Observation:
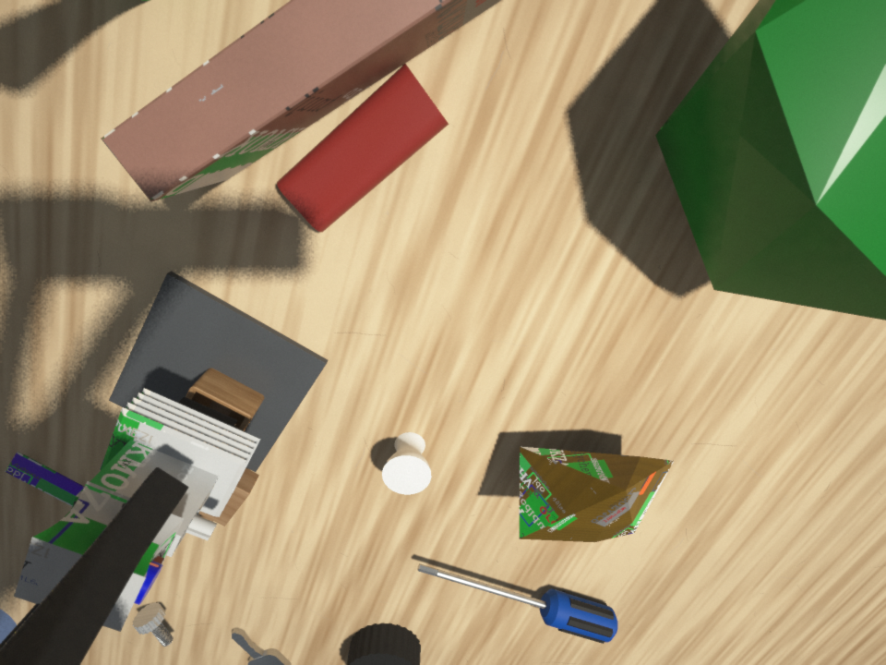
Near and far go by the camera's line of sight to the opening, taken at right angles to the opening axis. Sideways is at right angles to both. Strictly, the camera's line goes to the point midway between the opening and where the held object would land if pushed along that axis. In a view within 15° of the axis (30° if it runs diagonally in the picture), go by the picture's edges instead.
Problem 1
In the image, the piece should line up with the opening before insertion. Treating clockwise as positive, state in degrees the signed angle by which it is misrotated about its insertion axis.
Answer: -4°
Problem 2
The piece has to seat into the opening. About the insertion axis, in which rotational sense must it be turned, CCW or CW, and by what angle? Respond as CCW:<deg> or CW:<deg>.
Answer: CW:4
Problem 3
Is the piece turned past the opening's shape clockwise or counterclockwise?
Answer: counterclockwise
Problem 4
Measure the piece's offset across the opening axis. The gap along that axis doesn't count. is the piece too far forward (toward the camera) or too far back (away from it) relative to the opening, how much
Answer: too far forward, 5.2 mm
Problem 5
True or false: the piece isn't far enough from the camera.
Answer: True
